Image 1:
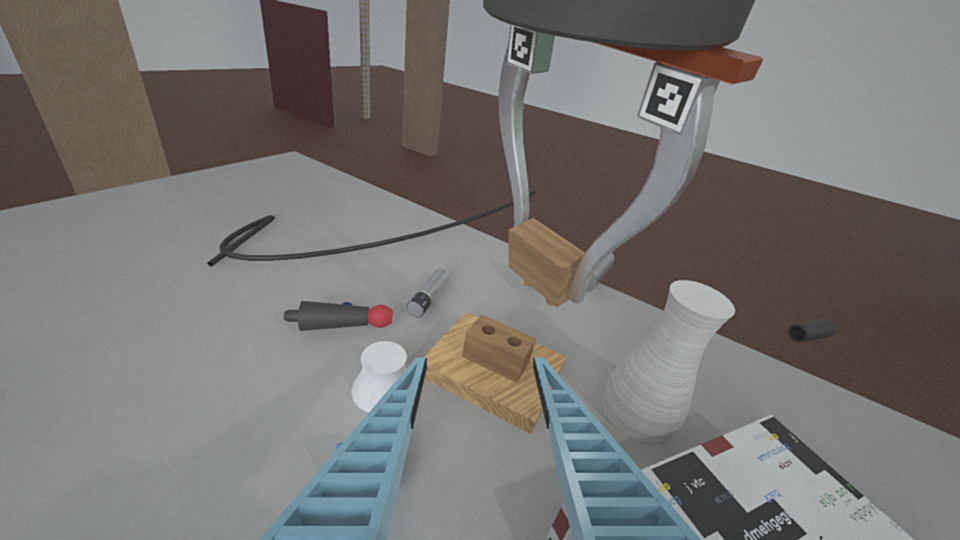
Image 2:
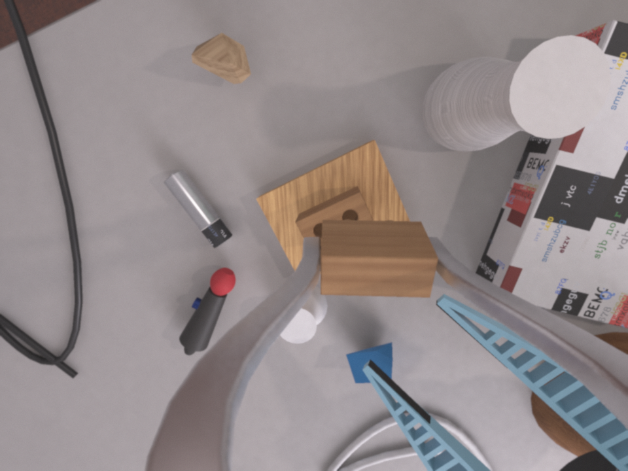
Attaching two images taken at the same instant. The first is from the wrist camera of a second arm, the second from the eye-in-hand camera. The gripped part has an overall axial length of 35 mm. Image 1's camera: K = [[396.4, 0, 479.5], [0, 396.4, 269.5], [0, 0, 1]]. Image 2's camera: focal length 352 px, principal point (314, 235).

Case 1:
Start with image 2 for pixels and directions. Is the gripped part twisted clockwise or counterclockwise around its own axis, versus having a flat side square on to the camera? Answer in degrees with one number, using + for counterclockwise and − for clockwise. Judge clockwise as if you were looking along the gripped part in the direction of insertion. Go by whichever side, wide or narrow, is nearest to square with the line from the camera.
-13.2

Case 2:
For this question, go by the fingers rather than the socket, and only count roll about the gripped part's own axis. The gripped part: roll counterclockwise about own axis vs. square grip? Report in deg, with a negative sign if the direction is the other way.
0.1

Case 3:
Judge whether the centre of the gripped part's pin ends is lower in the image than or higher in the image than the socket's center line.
Higher

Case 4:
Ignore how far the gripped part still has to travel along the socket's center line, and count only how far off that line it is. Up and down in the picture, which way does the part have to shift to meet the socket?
Down

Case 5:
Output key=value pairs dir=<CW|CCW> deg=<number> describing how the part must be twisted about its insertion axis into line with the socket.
dir=CCW deg=26.9

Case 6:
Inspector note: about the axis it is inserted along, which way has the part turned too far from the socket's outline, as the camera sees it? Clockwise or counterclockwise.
clockwise

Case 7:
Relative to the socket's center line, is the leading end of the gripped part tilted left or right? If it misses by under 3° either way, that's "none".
none

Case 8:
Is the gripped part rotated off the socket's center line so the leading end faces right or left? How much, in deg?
Left, 0.9°

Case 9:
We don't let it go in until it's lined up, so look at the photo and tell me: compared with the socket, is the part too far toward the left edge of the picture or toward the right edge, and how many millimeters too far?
Toward the right edge, 13.7 mm

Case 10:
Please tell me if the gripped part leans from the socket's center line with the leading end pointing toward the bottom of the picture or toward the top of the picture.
Up

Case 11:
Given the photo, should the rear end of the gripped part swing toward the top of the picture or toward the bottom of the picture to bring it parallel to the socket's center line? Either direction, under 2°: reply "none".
Up
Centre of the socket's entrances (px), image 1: (501, 335)
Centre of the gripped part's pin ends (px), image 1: (541, 291)
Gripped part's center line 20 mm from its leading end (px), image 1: (544, 264)
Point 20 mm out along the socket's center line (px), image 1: (507, 309)
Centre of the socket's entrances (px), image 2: (335, 224)
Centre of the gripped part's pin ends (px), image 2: (367, 227)
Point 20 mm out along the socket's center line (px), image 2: (335, 234)
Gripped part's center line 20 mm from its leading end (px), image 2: (372, 253)
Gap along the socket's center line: 39.6 mm
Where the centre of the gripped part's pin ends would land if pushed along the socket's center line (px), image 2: (361, 208)
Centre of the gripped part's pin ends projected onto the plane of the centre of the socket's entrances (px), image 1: (527, 344)

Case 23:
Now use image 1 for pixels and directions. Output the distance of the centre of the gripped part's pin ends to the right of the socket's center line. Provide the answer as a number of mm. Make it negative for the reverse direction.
16.3
